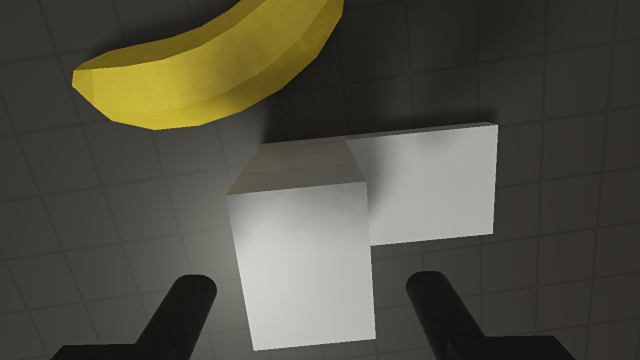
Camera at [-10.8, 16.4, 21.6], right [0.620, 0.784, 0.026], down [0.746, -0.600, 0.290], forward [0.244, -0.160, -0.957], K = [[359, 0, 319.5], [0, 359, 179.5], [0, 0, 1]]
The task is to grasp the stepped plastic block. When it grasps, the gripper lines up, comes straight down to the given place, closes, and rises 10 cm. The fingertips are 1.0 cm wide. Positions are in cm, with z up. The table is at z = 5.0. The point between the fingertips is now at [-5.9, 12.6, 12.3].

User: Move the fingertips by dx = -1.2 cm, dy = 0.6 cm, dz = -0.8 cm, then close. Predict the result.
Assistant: It's held firmly, and lifts cleanly.

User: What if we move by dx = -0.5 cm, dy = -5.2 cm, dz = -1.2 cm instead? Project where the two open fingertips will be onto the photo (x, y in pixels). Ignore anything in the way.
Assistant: [105, 342] and [266, 338]
